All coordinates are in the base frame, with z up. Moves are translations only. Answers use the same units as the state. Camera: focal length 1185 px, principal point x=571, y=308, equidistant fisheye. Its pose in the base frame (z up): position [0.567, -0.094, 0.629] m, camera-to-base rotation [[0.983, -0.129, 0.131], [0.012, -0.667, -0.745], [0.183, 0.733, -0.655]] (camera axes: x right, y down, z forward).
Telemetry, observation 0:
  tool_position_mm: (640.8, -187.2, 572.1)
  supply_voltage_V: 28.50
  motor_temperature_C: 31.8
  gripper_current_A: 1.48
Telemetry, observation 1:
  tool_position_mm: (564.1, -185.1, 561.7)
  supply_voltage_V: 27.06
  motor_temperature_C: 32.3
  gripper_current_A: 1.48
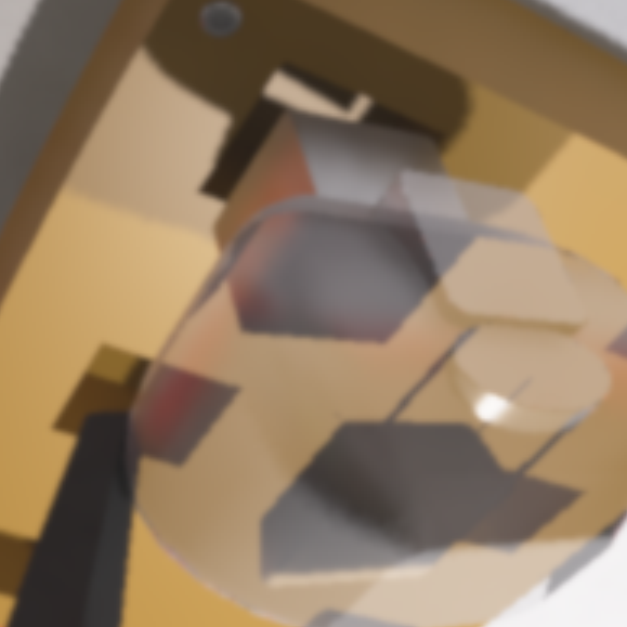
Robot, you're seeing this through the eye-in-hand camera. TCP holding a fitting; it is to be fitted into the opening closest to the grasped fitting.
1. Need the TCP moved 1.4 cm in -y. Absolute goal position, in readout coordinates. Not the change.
(564.1, -199.1, 561.7)
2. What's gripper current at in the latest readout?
1.48 A
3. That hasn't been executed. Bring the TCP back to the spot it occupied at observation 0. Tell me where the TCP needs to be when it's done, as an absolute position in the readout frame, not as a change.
(640.8, -187.2, 572.1)
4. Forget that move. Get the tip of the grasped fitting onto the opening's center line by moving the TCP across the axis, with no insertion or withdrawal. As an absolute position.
(564.1, -185.3, 561.7)
